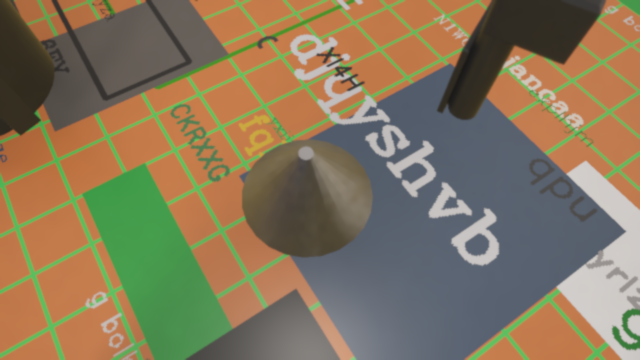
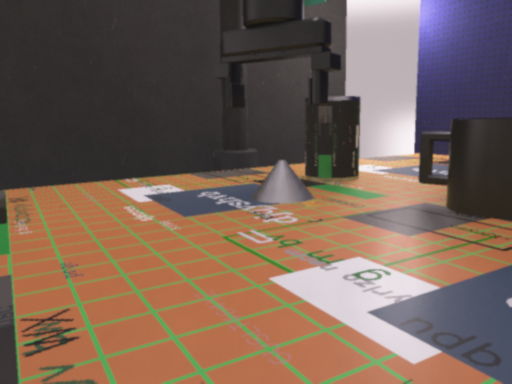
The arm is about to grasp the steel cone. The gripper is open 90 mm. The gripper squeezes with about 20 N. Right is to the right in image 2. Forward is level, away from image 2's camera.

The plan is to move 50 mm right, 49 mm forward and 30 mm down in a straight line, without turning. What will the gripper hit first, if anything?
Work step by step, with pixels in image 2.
Path of the gripper's tip: [274, 106] to [316, 133]
Height above the table: 96 mm to 66 mm
Nothing is in the way.
Answer: Nothing
